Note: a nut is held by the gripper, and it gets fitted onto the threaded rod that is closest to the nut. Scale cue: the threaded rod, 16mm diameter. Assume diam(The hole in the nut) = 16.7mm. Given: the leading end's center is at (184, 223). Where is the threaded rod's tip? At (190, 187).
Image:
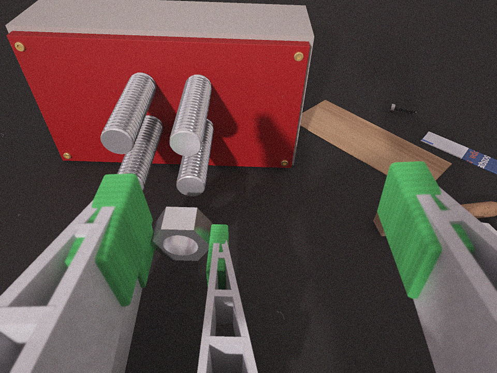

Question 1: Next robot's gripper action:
Move the nut 4 mm toward the viewer. Then push it straight on.
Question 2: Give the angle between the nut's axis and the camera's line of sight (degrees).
53°
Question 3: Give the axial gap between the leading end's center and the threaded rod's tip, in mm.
22 mm
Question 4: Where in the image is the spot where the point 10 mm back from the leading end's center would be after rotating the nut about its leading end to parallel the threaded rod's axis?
(181, 239)
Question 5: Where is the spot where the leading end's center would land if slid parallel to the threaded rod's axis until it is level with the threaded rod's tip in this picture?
(190, 192)
